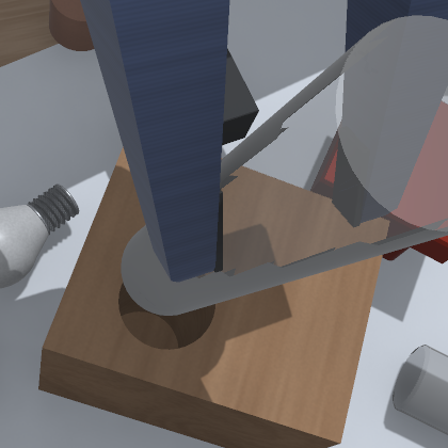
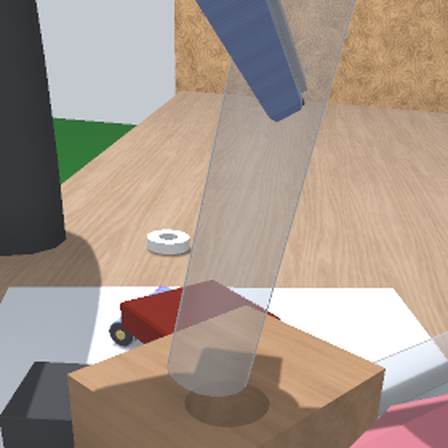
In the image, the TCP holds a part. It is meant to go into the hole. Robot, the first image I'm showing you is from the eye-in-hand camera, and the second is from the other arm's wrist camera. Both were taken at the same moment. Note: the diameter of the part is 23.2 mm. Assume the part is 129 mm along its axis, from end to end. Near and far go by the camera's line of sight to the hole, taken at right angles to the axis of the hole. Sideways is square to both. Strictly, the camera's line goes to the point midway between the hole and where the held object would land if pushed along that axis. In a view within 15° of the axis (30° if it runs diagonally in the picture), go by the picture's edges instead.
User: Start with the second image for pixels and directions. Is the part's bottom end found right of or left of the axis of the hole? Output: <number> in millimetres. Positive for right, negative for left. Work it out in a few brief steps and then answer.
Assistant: Tip at (207,375), hole at (227,402)
Gap along the axis ≈ 8.0 mm
Pushed straight in, it lands at (206,398)
Its miss has a component of 20.8 px left
Scale that way ≈ 3.48 px/mm
Offset = 20.8 / 3.48 = 6.0 mm
Final answer: -6.0

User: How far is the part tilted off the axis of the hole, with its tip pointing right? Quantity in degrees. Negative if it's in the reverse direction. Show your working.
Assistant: Tip at (207,375)
50 mm back along its center line: (248,208)
If it were straight, that would be at (210,202)
The difference has a component of 38.2 px right
At about 4.05 px/mm, that's 38.2 / 4.05 = 9.4 mm
Its top leans asin(9.4 / 50) = 11° that way, so its tip points left
Final answer: -11

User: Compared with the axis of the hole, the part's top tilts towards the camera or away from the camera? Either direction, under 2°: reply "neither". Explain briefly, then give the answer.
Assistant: If it were straight, the part would be seen about 59° from end-on
It's seen about 58° from end-on
Its top leans 59 - 58 = 1° towards the camera, so its tip points away from the camera
Final answer: neither

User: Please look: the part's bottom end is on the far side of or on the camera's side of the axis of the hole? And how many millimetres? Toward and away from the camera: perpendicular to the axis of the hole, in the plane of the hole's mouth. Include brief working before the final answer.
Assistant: The second image: tip at (207,375), hole at (227,402)
The first image: tip at (168,268), hole at (167,301)
Let g be the gap along the axis, d the offset away from the second image's camera, and s the offset to the right in the second image
s ≈ -6.0 mm
In the second image it looks 7.6 mm out along the axis: 0.84 g + 0.55 d + 0.01 s = 7.6
In the first image it looks 6.9 mm out along the axis: 0.3 g + 0.8 d - 0.53 s = 6.9
Solving: g = 8.1 mm, d = 1.6 mm
Final answer: Far side, 1.6 mm
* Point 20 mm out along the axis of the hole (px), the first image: (181,278)
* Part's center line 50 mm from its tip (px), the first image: (225,237)
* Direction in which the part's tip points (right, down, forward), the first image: [-0.36, 0.20, 0.91]
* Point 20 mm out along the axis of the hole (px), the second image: (229,341)
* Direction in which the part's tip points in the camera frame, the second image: [-0.27, 0.84, 0.47]
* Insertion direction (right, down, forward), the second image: [-0.08, 0.87, 0.48]
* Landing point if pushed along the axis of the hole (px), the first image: (163,277)

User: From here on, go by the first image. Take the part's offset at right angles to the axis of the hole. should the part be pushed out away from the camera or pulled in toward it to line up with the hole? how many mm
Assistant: pulled in toward the camera, 4.9 mm

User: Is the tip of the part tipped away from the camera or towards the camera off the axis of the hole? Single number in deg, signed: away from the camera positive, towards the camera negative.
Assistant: 7

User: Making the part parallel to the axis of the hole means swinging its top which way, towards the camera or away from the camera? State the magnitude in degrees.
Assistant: Away, 7°

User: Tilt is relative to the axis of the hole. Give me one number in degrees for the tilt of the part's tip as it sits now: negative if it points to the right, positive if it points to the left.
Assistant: +8°
